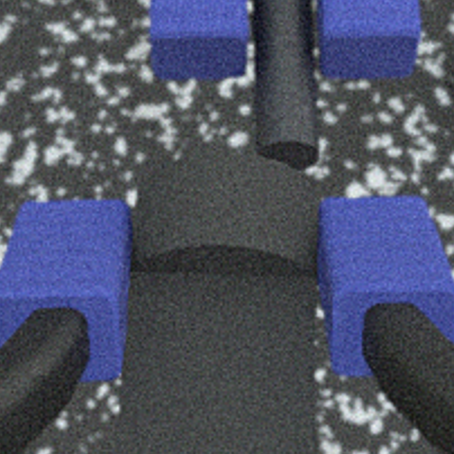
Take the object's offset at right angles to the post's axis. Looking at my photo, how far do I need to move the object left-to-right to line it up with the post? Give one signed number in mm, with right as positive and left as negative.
+6.3 mm
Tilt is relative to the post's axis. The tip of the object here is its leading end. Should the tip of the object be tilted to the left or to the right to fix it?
The tip should be tilted to the left.
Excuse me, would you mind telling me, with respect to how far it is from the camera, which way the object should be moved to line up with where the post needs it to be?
Farther from the camera
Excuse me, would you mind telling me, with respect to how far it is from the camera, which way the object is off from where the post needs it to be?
Too near the camera
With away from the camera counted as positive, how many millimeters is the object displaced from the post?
-9.5 mm
